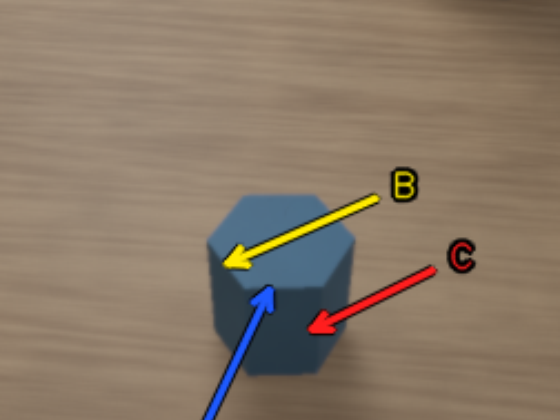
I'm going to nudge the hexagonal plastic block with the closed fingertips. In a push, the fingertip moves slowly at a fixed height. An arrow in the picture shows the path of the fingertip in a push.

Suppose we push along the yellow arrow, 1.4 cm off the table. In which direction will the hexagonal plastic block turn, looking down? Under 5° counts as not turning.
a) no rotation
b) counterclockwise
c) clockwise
b
